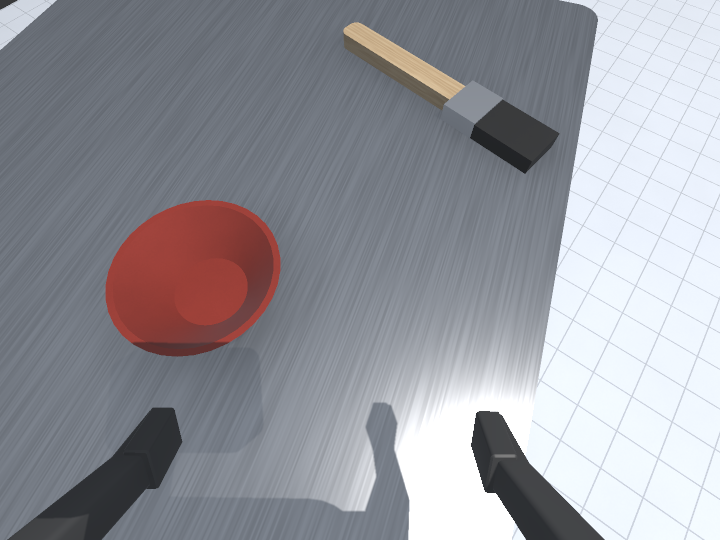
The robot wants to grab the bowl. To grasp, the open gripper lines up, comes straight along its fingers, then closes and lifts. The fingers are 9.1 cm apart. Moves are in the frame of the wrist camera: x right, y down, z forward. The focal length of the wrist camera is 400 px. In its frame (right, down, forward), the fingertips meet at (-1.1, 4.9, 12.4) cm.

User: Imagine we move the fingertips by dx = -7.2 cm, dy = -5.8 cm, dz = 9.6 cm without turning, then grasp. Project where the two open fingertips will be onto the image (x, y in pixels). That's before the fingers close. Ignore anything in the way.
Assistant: (127, 252) and (292, 254)

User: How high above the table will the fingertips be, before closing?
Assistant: 1.6 cm

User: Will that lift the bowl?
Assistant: Yes
